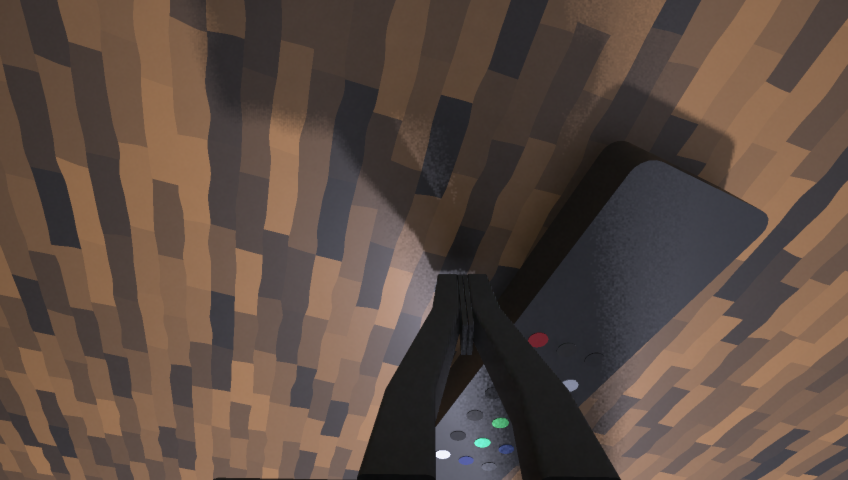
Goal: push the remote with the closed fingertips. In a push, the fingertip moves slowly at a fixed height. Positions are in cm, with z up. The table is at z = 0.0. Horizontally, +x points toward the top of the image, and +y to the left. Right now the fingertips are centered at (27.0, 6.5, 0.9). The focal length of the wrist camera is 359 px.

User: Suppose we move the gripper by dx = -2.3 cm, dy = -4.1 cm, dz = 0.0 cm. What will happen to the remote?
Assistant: It slides, and turns clockwise by about 20° (seen from above).

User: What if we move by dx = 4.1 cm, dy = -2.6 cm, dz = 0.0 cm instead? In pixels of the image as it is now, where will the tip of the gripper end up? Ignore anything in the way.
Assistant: (556, 178)
